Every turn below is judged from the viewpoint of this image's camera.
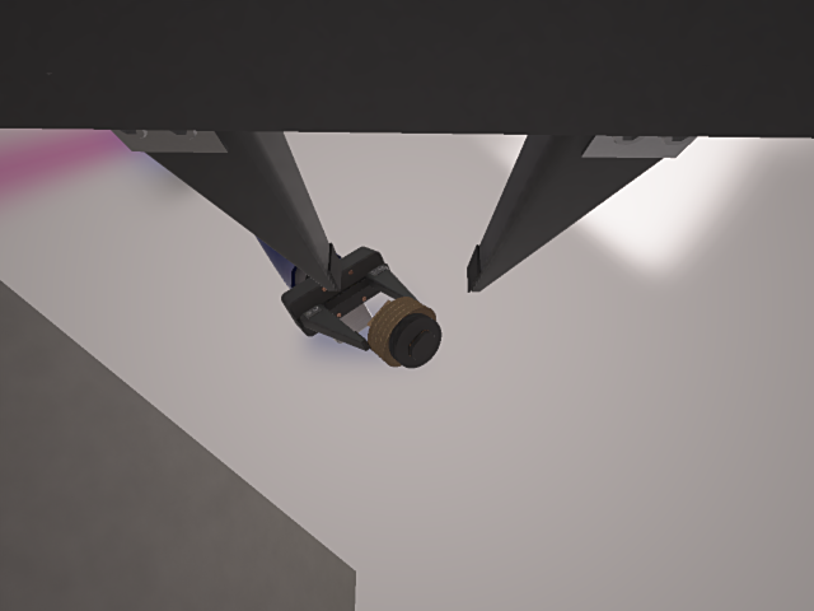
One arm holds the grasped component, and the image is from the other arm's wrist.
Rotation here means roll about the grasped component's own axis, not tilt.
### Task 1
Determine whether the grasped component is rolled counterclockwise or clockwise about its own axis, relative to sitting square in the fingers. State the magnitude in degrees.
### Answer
18.2° counterclockwise
